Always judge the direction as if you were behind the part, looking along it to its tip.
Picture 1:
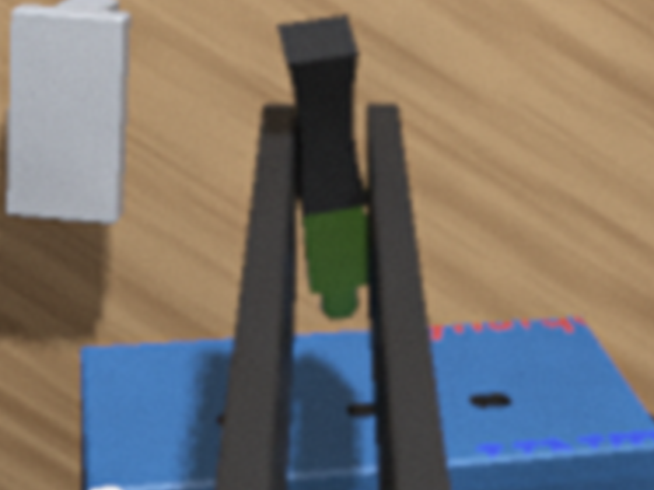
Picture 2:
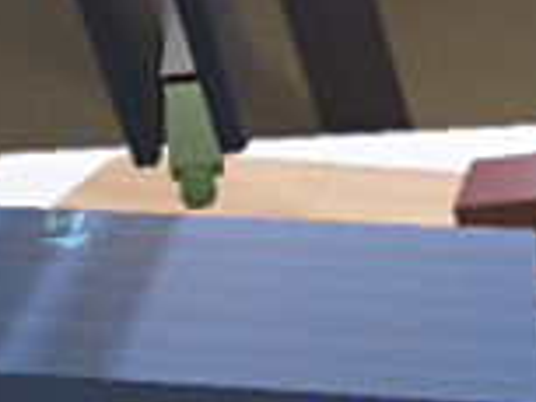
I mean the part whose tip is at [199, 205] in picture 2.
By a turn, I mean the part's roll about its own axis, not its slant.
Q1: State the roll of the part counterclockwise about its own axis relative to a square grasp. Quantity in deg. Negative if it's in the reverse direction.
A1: 9.1
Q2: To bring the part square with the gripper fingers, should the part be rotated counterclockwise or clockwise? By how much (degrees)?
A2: clockwise, 9.1 deg
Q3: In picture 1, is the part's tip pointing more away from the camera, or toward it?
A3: away
